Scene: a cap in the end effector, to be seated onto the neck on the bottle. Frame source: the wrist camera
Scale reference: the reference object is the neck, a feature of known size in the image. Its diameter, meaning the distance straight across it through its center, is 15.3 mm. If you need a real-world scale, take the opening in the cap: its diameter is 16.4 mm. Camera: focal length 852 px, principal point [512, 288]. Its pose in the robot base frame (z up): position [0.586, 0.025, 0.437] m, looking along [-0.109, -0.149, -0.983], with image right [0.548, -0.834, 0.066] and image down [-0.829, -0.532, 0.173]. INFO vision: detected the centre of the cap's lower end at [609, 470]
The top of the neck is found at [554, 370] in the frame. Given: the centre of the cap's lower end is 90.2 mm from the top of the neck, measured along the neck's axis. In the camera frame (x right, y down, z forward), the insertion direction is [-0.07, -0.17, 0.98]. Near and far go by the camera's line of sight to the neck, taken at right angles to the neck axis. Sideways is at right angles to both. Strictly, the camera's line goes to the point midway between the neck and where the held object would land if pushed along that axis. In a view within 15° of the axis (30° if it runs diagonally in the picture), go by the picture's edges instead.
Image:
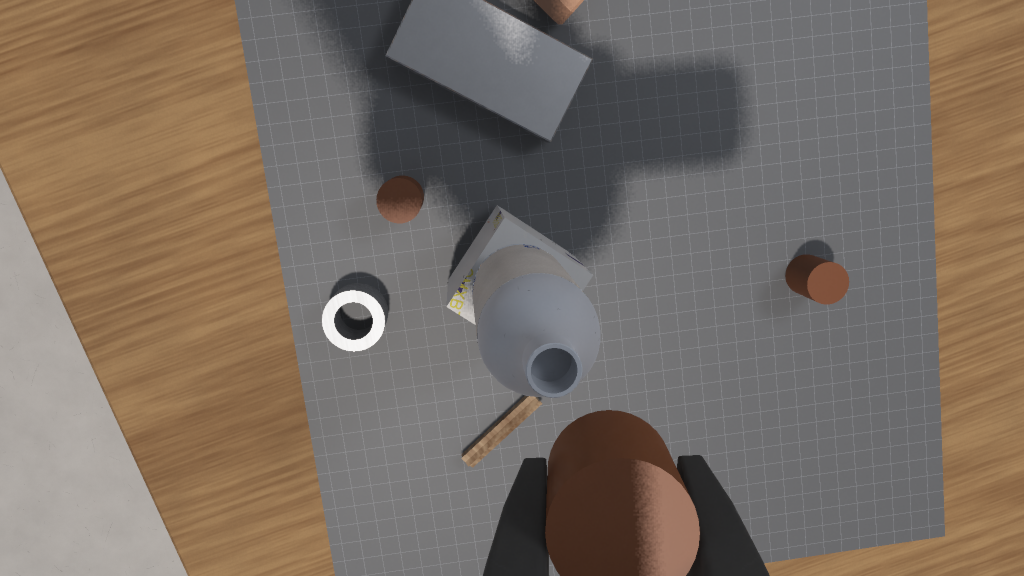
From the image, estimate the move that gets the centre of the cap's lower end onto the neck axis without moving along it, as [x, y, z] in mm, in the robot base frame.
[-6.2, -5.8, 0.0]
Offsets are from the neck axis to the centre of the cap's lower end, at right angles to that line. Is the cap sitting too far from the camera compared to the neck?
No
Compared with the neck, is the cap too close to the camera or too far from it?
Too close
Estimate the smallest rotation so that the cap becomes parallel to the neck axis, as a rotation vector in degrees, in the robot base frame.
[8, 0, 0]
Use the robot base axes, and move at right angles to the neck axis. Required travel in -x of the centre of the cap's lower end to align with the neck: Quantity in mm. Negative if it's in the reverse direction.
6
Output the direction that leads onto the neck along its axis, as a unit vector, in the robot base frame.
[0.00, 0.00, -1.00]
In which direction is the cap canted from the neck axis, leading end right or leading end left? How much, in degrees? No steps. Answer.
right, 4 deg
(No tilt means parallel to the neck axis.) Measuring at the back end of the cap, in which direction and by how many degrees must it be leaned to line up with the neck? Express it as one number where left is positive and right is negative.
-4°
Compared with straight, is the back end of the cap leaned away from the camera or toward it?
Toward the camera
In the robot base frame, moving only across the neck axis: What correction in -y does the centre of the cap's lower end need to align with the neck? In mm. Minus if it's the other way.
6
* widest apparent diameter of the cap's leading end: 124 px
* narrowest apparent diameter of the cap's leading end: 120 px
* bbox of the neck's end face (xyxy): [525, 343, 582, 398]
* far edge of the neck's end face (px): [565, 395]
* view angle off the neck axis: 17 deg
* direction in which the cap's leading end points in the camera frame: [0.05, -0.09, 0.99]
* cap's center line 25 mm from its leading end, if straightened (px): [642, 542]
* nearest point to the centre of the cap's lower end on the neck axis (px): [617, 519]
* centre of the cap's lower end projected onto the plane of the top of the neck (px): [548, 340]
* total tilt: 8 deg
